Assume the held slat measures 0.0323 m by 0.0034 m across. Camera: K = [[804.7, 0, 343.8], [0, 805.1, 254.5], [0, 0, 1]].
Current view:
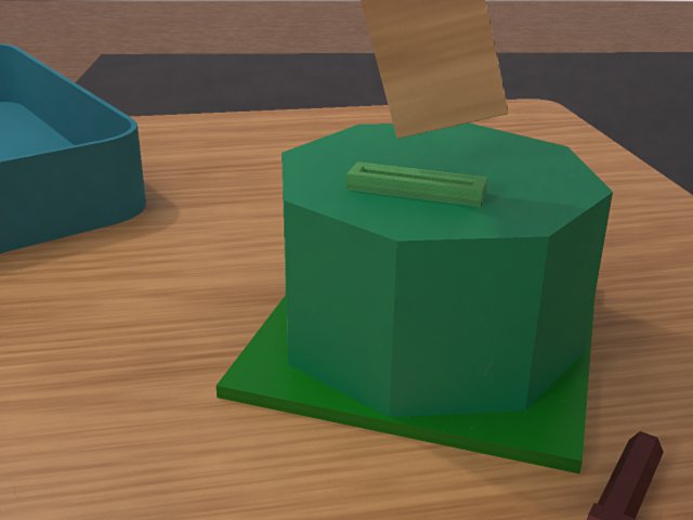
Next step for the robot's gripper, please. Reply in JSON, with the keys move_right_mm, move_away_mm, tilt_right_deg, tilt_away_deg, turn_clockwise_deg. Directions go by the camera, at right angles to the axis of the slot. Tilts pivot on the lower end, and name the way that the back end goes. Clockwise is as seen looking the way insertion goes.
{"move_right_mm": -9.1, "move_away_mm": -5.1, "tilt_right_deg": 17, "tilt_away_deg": -2, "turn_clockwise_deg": 7}
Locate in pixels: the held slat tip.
[452, 125]
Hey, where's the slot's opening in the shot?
[417, 175]
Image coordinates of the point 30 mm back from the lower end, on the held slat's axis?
[427, 21]
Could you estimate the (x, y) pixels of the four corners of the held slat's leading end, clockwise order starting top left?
[398, 135], [508, 110], [508, 114], [397, 138]
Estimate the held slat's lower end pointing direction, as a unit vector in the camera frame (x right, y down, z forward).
[0.27, 0.88, 0.38]
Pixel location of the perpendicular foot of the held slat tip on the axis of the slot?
[419, 129]
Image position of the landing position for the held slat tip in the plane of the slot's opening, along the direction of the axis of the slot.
[448, 170]
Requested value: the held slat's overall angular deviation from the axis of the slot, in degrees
17 degrees
